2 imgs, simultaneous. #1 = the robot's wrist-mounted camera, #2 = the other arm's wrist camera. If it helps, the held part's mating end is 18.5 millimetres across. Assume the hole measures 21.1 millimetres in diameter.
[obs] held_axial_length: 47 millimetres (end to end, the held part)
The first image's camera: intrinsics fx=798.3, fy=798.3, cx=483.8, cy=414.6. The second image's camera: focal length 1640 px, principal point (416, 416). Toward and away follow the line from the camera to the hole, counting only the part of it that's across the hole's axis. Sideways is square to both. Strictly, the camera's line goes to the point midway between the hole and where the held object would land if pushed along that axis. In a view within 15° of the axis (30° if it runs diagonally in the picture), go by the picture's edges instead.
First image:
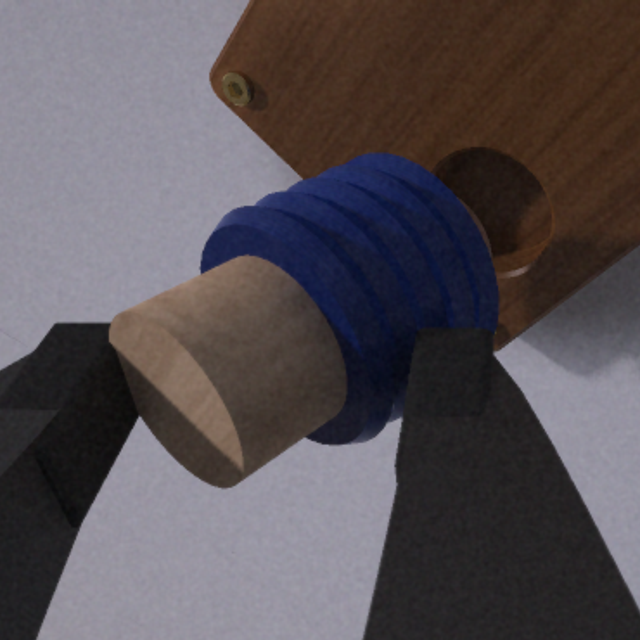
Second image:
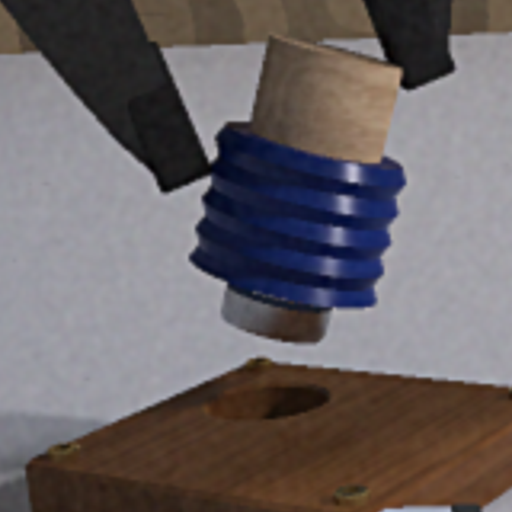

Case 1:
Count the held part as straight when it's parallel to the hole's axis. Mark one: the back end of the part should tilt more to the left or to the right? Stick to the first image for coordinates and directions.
right

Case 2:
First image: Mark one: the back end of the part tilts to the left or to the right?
left

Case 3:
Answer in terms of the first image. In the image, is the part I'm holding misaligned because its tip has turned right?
Yes

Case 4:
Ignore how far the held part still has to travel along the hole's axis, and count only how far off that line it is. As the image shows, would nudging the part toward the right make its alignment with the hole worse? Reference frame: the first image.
No
